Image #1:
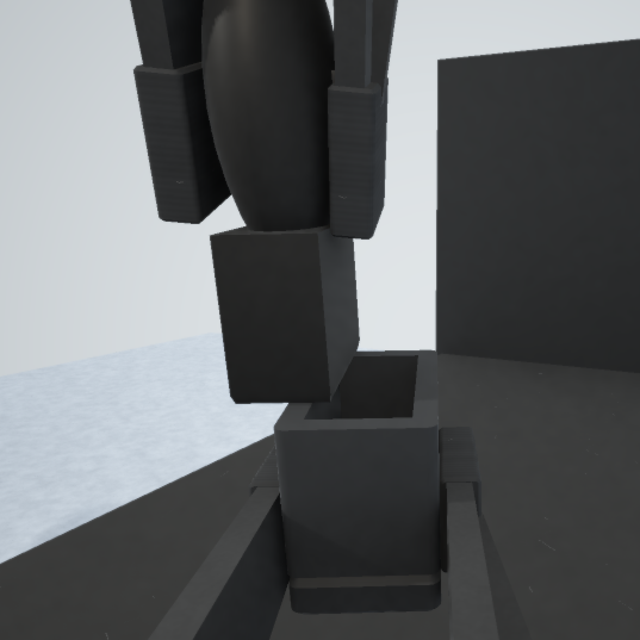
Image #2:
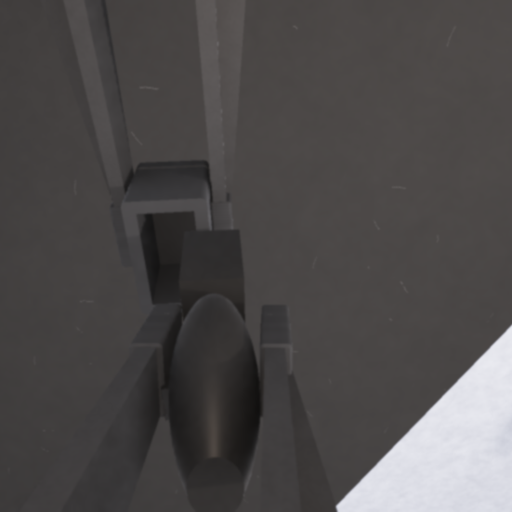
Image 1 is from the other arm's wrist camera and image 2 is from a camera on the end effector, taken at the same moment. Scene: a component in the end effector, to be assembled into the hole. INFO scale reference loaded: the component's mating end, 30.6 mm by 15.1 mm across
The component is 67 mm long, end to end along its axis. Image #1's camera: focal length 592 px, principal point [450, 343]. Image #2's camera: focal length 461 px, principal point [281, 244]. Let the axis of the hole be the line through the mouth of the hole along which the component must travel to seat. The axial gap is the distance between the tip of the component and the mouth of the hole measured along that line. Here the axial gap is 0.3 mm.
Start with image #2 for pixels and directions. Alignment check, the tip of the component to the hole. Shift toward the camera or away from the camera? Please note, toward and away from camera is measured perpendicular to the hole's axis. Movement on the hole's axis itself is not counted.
Toward
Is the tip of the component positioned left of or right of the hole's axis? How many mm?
Right, 13 mm
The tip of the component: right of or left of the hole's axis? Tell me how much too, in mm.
Right, 13 mm
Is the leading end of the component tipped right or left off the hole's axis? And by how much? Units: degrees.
0°
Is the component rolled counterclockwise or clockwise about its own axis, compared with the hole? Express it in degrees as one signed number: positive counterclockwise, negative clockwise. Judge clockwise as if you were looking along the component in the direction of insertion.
-1
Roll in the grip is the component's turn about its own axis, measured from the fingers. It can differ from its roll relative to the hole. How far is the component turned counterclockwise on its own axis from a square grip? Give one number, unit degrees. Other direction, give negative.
0
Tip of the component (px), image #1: [304, 372]
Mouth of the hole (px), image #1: [369, 382]
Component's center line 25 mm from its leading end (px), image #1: [291, 228]
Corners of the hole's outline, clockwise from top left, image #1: [337, 356], [418, 355], [412, 417], [303, 419]
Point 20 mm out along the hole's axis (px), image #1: [363, 263]
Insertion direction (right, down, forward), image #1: [0.01, 0.96, 0.27]
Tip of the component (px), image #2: [214, 273]
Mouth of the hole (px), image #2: [172, 260]
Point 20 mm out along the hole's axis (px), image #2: [165, 302]
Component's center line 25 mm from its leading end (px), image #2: [215, 328]
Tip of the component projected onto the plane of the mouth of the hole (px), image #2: [214, 272]
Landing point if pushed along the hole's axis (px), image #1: [305, 374]
